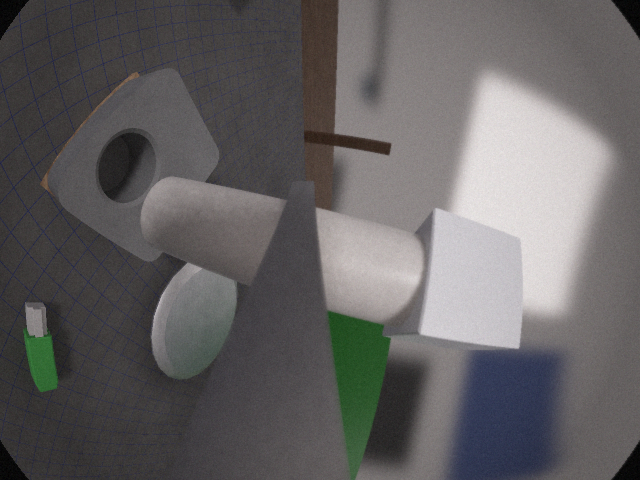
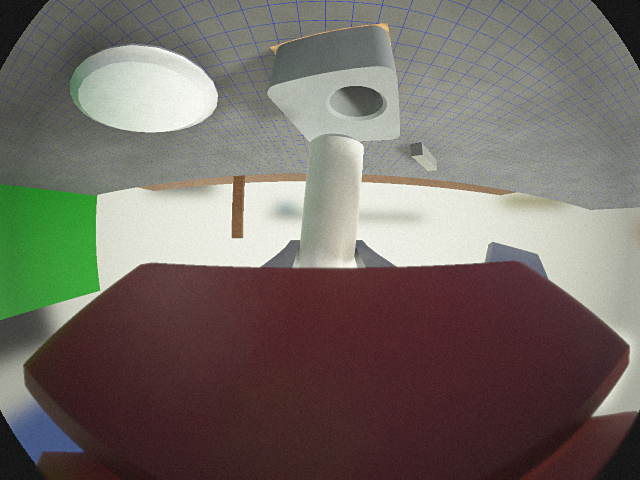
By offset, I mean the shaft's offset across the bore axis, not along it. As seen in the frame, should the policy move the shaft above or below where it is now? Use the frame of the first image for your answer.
Above
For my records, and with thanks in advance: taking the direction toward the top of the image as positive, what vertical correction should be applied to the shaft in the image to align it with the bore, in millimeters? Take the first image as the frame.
+12 mm
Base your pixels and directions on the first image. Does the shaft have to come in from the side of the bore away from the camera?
Yes
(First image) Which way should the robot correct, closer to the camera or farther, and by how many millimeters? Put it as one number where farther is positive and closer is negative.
-5 mm
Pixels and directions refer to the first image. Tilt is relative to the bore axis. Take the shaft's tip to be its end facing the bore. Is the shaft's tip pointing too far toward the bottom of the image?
Yes
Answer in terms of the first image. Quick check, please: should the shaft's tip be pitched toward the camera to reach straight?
No
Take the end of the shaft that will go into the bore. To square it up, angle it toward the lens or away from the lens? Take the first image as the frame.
Away from the lens
